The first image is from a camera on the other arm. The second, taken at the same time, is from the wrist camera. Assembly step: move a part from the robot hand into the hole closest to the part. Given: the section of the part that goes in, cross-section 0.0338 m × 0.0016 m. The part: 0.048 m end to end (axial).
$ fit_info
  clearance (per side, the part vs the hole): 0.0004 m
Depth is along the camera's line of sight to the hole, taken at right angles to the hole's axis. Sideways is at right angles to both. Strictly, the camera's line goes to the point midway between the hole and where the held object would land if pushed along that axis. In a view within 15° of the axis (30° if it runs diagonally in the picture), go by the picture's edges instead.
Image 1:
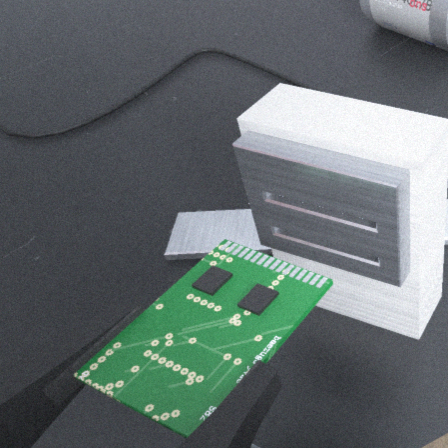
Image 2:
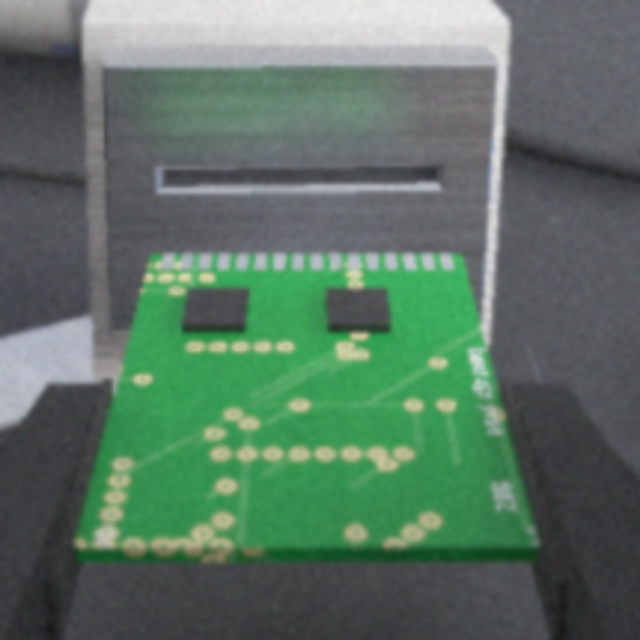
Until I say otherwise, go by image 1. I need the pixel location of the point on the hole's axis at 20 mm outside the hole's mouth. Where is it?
(279, 257)
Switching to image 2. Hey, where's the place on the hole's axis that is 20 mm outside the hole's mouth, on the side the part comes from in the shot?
(315, 248)
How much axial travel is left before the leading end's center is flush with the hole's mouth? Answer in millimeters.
19.7 mm
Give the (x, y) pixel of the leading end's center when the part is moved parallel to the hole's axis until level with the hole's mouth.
(293, 189)
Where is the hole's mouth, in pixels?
(301, 178)
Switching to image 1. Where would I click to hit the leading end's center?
(277, 260)
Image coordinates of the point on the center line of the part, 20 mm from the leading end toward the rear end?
(225, 313)
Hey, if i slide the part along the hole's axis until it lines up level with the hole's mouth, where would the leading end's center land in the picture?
(316, 214)
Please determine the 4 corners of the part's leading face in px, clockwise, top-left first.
(225, 238), (333, 278), (333, 283), (226, 243)
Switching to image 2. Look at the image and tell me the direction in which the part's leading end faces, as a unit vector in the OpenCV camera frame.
[0.00, -0.27, 0.96]
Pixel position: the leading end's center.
(306, 259)
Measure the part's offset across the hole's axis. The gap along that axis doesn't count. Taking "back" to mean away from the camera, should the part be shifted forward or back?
forward
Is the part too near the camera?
No
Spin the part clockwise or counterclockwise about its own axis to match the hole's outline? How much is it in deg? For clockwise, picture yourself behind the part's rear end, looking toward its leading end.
1° clockwise
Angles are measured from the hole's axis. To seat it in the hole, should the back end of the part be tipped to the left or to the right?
right
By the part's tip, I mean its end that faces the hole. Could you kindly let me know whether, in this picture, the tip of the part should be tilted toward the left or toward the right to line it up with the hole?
The tip should be tilted toward the left.
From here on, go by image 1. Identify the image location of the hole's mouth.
(318, 211)
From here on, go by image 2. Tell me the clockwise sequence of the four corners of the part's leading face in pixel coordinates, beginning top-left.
(151, 253), (461, 253), (460, 266), (152, 266)
